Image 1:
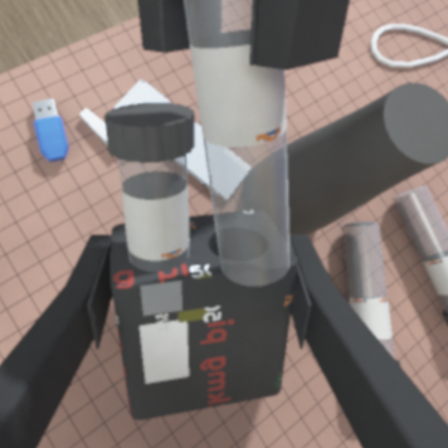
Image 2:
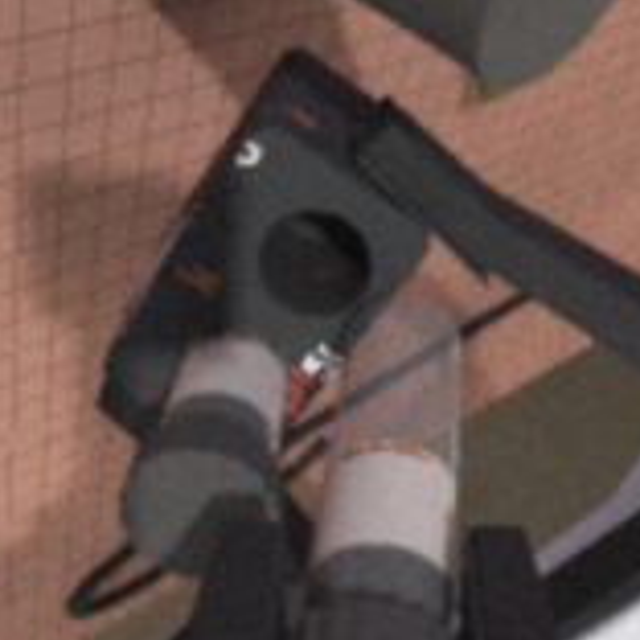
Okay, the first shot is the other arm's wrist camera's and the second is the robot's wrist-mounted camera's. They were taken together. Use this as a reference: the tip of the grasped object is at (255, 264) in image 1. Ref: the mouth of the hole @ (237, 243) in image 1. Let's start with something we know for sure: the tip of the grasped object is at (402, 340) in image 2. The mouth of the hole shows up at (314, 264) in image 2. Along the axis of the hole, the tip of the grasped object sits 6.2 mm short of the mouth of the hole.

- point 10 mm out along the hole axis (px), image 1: (238, 219)
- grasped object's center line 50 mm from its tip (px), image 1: (242, 109)
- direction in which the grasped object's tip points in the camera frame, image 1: [0.14, 0.86, 0.50]
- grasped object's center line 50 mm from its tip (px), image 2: (386, 516)
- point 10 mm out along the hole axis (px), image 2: (311, 286)
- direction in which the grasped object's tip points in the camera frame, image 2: [0.10, -0.61, 0.79]
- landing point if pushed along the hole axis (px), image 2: (402, 326)
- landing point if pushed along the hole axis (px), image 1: (254, 280)

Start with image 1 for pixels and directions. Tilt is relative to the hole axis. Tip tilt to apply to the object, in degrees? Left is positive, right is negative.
+7°

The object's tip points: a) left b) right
b

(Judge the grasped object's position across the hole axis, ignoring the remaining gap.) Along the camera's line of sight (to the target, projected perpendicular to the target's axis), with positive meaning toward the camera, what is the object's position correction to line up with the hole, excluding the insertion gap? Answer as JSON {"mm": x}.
{"mm": -20.3}

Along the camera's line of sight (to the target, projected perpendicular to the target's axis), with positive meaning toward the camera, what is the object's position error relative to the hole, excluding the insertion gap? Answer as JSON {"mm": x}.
{"mm": 20.3}

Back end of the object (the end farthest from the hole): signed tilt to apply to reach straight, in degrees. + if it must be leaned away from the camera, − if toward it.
3°

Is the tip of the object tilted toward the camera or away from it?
away

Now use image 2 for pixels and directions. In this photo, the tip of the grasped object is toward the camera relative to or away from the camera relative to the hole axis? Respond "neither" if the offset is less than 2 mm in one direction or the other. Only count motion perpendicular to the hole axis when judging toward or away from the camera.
away

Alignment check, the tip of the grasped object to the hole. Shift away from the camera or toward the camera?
toward

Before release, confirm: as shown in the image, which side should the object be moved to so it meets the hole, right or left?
Left

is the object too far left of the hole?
no
